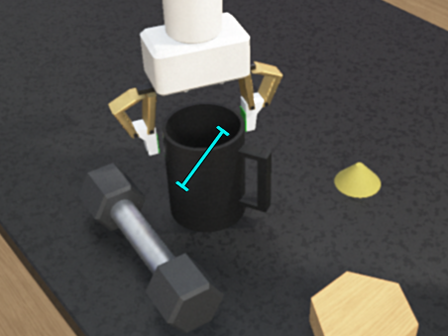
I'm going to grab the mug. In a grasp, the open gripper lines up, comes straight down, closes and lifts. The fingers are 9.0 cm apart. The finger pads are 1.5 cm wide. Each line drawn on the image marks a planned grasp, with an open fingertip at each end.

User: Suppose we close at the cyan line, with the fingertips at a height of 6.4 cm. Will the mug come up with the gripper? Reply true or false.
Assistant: true
